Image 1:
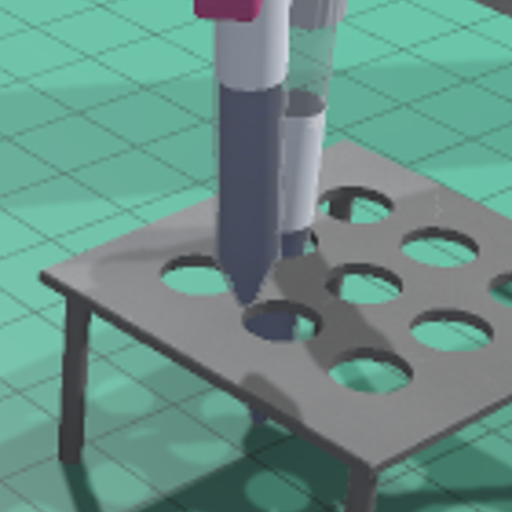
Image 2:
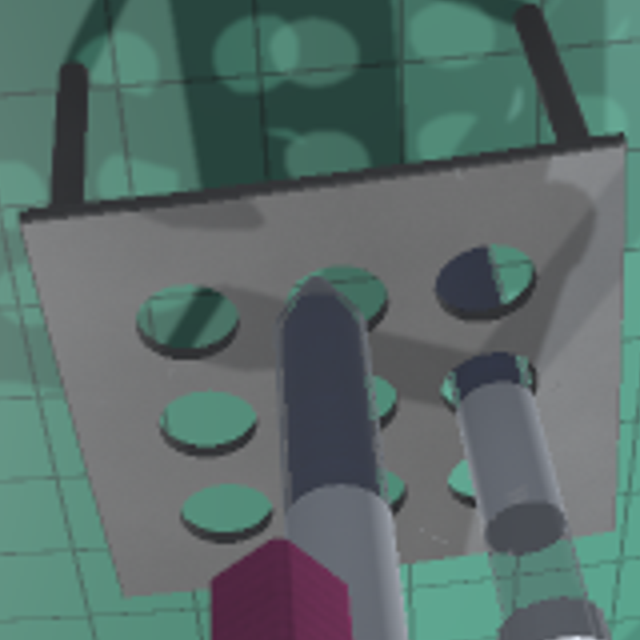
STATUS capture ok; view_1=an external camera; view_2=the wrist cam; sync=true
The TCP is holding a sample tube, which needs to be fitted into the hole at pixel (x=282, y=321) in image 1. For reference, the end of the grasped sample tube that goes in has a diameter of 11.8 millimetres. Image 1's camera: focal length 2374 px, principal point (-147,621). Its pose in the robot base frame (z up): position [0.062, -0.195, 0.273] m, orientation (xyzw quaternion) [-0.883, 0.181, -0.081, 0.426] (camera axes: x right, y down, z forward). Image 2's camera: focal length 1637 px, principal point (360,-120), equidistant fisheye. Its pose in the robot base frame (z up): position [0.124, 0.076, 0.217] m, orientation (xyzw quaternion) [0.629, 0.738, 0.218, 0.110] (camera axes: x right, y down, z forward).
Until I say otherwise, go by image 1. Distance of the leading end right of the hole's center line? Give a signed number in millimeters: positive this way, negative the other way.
-7

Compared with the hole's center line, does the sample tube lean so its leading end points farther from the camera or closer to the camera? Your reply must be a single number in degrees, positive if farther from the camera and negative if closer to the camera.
7

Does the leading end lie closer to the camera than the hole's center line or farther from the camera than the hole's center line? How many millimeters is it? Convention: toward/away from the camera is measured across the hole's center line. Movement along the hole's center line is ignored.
12 mm closer

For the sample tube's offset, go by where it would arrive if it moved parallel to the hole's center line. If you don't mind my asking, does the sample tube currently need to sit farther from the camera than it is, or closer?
farther
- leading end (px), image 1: (246,304)
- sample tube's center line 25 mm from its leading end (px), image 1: (248,186)
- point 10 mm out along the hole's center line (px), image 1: (287,273)
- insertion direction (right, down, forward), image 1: [0.01, 0.78, 0.62]
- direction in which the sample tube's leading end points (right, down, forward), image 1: [0.10, 0.71, 0.70]
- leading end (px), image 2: (316,284)
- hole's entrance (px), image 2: (337,305)
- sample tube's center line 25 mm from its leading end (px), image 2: (326,399)
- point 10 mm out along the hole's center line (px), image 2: (344,353)
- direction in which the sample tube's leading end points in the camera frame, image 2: [-0.07, -0.34, 0.94]
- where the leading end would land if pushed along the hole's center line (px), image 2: (309,237)
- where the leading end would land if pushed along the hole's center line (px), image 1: (241,351)
